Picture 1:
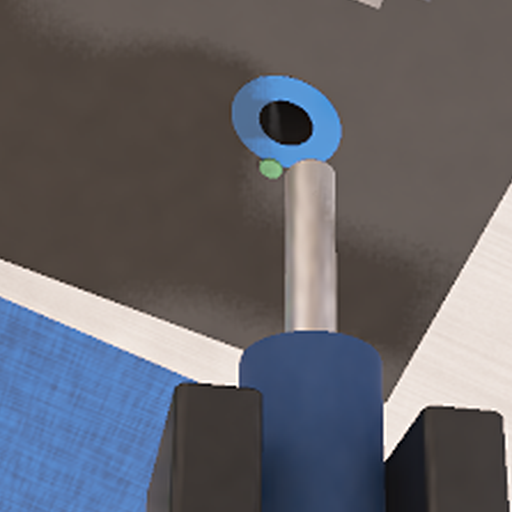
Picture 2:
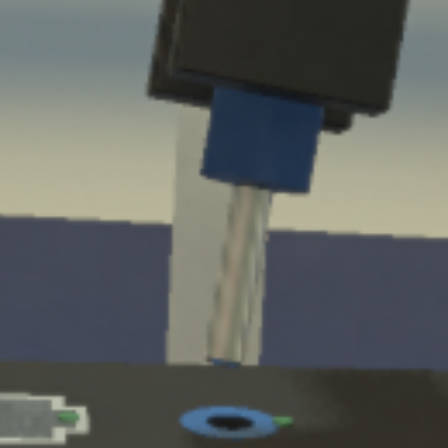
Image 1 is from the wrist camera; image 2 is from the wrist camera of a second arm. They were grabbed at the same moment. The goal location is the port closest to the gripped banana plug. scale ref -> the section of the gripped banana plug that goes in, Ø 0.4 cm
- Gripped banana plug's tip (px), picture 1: [310, 168]
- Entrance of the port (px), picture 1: [286, 123]
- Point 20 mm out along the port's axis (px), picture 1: [218, 291]
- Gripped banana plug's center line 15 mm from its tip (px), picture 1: [310, 329]
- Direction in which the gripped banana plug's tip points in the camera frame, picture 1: [0.00, -0.92, 0.40]
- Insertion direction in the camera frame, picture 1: [0.24, -0.78, 0.57]
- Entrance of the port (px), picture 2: [229, 422]
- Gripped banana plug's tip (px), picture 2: [222, 365]
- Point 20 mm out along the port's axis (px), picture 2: [241, 220]
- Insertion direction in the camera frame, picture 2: [-0.04, 0.94, 0.33]
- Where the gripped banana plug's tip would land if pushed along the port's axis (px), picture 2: [219, 412]
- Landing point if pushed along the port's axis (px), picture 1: [324, 131]
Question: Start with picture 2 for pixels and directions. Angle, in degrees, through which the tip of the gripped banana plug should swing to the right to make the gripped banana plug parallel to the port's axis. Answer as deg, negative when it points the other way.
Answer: 7
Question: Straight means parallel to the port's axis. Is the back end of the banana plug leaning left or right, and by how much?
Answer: Right, 7°
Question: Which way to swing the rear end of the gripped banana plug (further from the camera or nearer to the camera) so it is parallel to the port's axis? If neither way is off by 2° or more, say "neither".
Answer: Nearer
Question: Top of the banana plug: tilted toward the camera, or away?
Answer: Away
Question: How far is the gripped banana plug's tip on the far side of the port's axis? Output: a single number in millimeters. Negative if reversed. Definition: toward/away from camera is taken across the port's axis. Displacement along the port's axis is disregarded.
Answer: 3
